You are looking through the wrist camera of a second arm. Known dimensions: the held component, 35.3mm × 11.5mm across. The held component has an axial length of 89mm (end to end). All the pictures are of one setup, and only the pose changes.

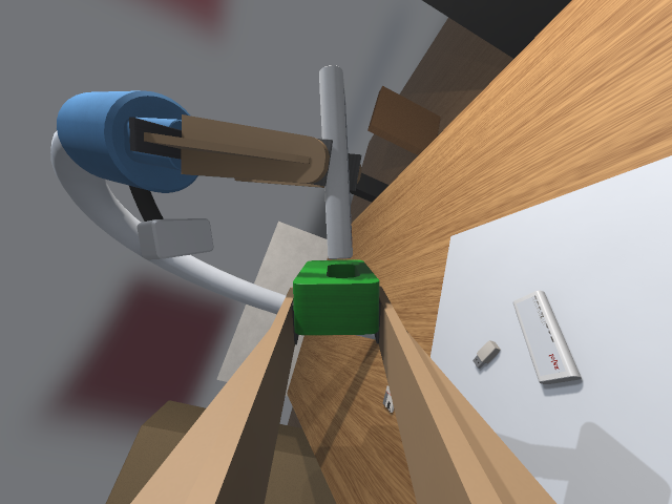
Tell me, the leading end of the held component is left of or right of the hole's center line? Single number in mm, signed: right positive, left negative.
-0.3
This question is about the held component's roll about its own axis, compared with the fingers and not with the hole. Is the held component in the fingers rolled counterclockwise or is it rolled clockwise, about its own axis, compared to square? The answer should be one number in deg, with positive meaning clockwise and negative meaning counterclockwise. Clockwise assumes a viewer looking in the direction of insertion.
-22
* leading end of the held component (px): (341, 257)

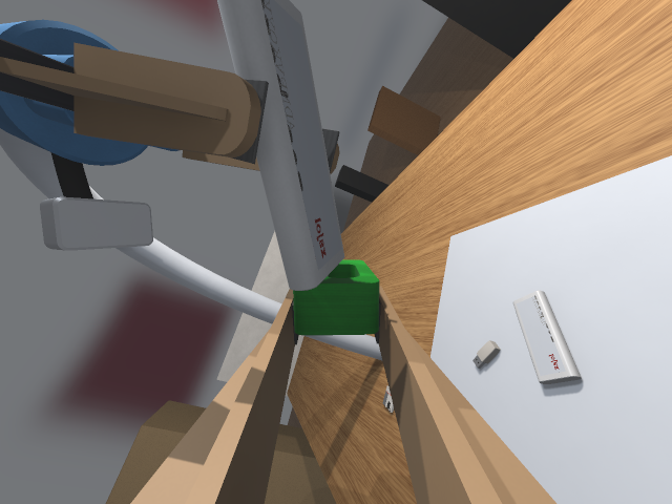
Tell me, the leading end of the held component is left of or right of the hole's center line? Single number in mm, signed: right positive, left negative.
-10.0
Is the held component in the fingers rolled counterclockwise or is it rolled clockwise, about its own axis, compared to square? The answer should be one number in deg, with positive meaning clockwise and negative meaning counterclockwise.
-5
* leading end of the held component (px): (320, 271)

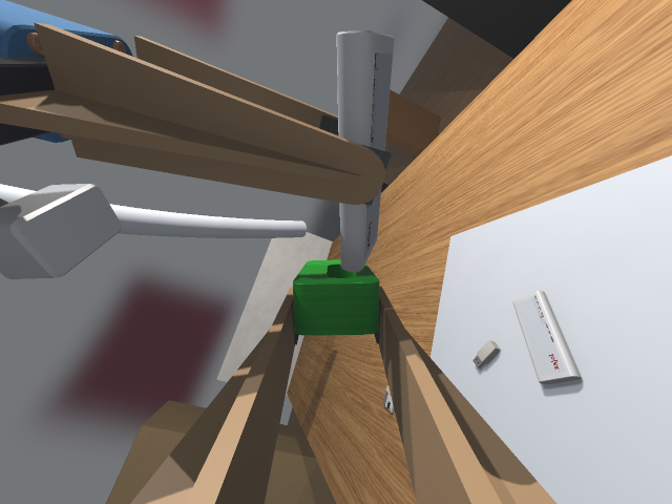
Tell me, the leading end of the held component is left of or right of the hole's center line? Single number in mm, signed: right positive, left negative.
9.5
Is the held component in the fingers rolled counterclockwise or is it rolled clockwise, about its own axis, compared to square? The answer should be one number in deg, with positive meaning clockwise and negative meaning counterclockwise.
23
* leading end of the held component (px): (360, 251)

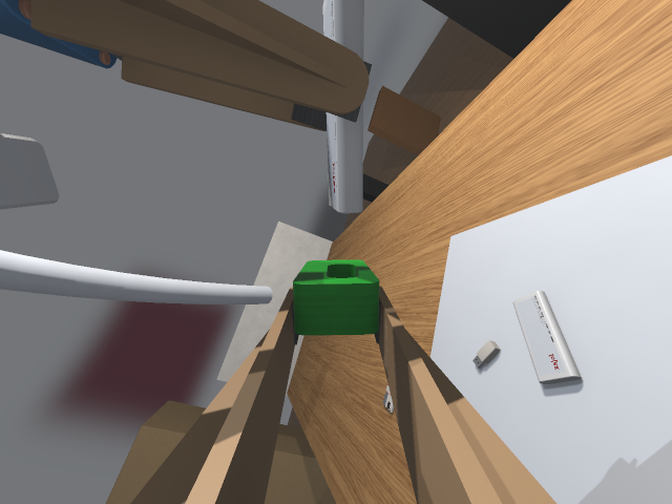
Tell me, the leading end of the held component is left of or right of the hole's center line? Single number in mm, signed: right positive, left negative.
1.3
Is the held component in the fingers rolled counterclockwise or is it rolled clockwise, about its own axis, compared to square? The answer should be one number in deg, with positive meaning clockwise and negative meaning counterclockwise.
0
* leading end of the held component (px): (344, 208)

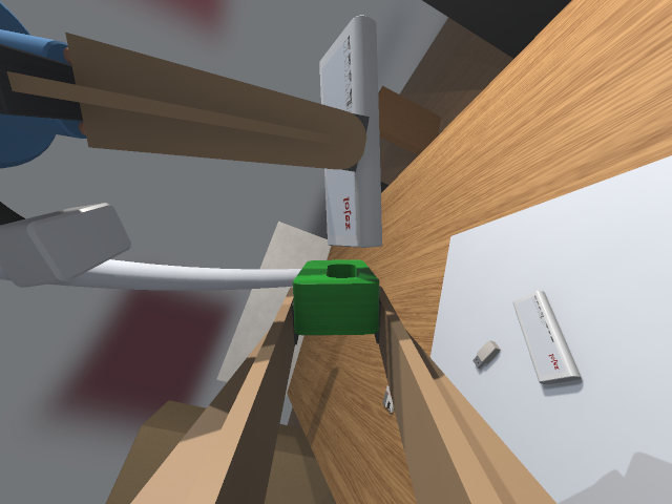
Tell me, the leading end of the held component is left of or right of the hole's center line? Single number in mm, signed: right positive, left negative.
5.3
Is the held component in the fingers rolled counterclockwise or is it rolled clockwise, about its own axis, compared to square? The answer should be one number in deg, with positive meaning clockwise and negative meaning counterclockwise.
-29
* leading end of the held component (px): (352, 245)

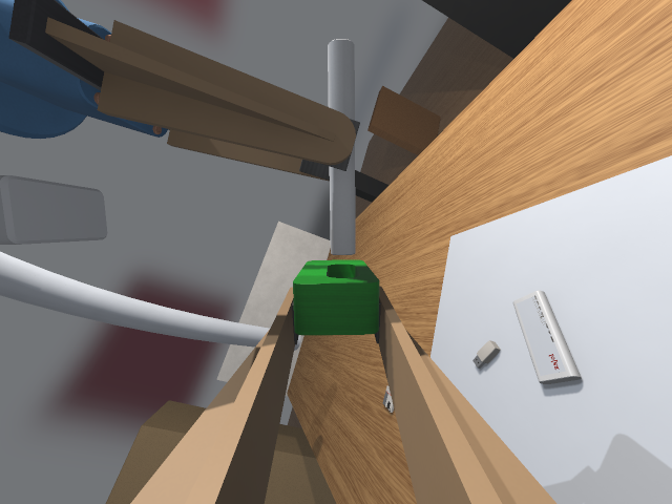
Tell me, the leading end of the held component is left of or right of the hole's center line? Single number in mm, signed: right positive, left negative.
0.0
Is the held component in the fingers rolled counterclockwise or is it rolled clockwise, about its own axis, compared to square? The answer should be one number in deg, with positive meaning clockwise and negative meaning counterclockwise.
0
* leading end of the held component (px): (342, 251)
